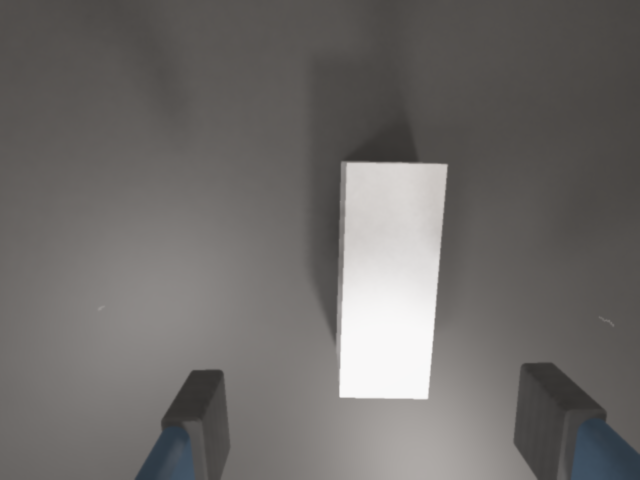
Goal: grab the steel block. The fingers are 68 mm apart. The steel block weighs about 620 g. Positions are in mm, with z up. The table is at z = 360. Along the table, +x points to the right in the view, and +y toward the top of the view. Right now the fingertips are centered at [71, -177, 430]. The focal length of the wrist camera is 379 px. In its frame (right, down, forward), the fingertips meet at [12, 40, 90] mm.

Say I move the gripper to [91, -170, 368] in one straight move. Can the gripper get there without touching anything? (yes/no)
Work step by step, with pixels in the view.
Path of the gripper's tip: [371, 407] to [404, 287]
Height above the table: 70 mm to 8 mm
Nothing is in the way.
Answer: yes

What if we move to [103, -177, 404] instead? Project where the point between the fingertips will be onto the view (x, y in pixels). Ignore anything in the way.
[466, 352]

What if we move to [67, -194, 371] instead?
[341, 349]

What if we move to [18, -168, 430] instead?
[142, 370]

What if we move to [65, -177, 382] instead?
[338, 320]

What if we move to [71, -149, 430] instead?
[374, 292]

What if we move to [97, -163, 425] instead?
[481, 341]
